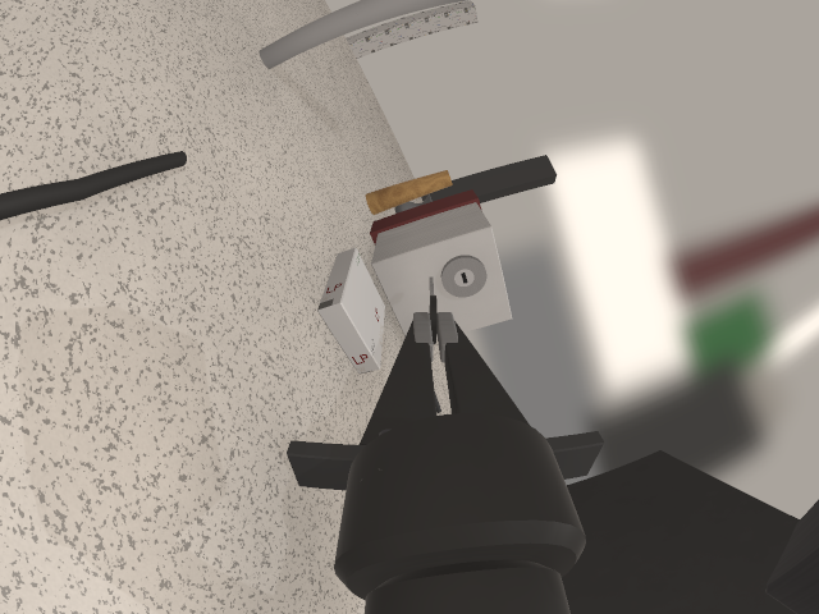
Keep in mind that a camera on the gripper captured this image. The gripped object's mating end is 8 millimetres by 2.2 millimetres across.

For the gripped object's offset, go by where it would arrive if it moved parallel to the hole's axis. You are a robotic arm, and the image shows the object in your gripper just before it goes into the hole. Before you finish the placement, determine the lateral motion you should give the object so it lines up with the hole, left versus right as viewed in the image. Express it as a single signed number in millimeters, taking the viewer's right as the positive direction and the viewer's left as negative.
+22.1 mm
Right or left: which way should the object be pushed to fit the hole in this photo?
It should be pushed to the right.
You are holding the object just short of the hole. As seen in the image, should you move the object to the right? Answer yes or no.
Yes
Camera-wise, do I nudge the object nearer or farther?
farther
